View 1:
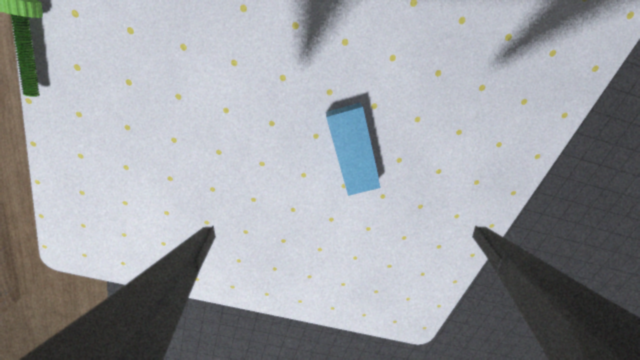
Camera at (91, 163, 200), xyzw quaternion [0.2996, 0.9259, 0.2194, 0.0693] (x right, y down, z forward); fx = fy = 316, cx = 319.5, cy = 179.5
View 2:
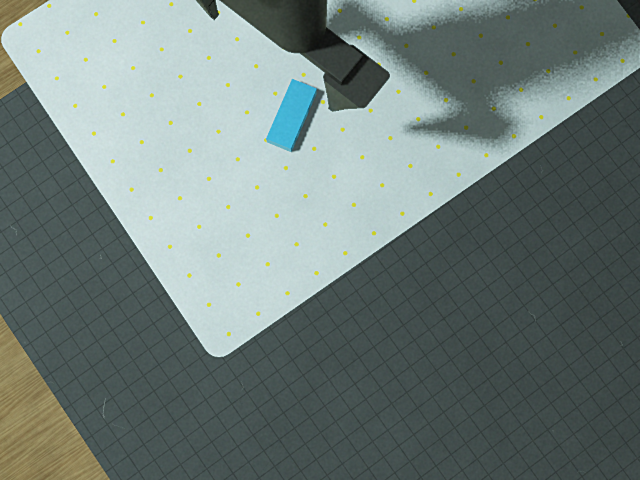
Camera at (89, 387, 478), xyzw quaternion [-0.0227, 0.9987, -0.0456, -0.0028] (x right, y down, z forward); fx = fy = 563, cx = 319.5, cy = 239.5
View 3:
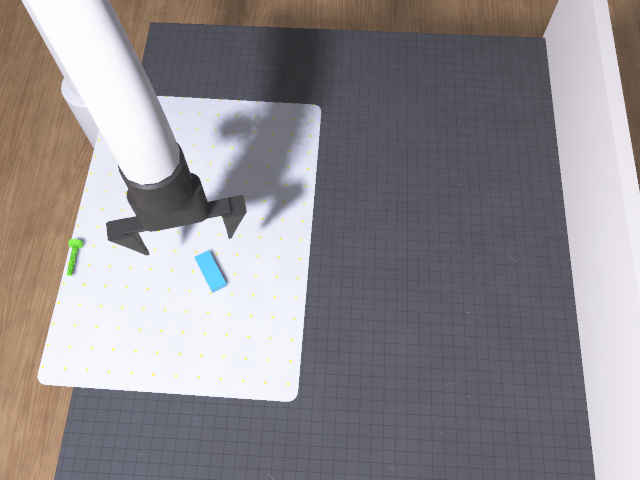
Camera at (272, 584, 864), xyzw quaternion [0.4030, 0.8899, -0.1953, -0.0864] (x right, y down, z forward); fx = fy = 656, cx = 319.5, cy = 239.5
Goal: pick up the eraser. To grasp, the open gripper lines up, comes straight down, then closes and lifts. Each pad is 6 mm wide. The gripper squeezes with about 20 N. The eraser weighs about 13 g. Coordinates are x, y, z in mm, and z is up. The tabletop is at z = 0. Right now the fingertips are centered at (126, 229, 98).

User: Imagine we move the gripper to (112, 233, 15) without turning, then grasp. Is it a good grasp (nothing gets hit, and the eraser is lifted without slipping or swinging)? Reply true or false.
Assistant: false

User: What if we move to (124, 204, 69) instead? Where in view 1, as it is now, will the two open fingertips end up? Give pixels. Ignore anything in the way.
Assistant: (195, 153) and (425, 153)

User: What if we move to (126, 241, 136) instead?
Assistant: (205, 332) and (544, 331)

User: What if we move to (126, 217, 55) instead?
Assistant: (222, 164) and (425, 164)

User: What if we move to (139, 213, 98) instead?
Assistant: (161, 221) and (424, 220)
